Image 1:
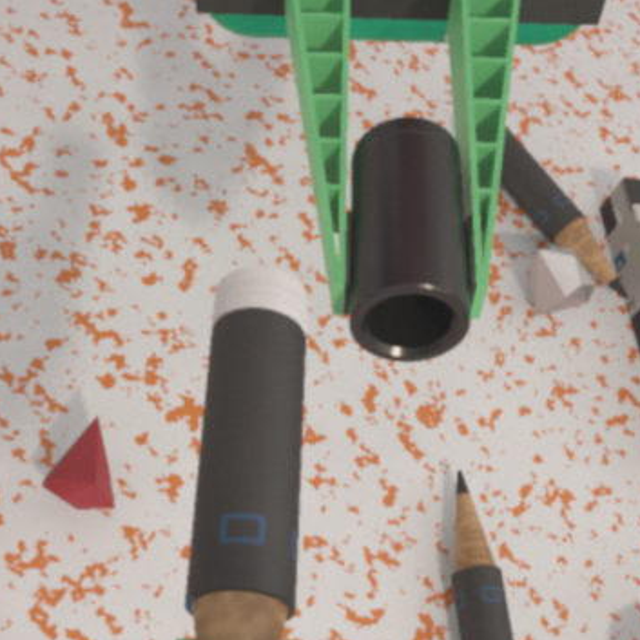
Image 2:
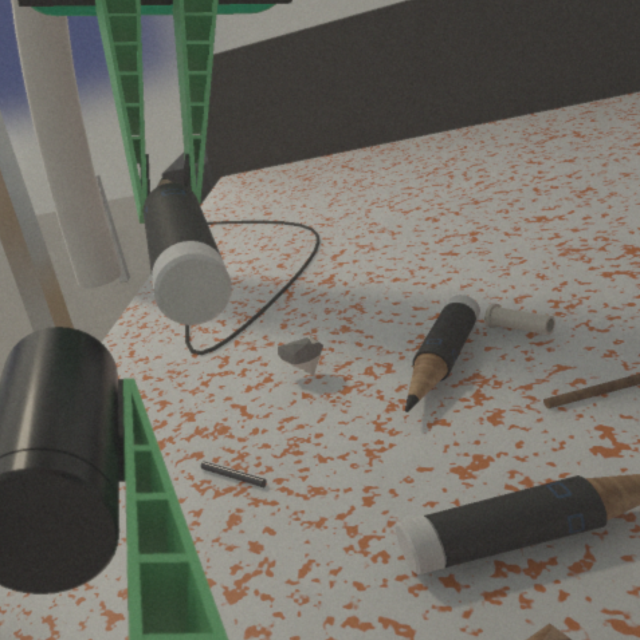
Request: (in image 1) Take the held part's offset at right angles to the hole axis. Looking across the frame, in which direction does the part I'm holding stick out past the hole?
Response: To the left.
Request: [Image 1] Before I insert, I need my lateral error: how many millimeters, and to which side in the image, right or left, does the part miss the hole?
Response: 30.6 mm, left
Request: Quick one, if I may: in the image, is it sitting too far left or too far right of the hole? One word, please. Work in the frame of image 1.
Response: left
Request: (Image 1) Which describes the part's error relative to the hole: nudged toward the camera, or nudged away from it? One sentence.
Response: It's nudged toward the camera.
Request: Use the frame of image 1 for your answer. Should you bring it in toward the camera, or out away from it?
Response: Out away from it
